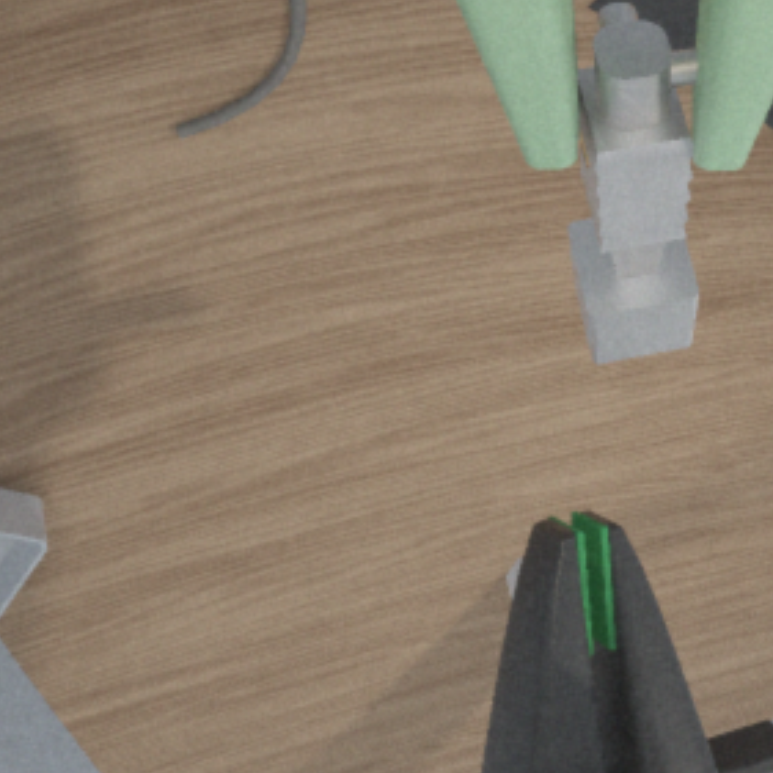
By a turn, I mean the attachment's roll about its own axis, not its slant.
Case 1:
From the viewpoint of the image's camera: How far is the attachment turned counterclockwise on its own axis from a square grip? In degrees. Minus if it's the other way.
13

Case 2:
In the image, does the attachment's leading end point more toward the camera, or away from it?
Away
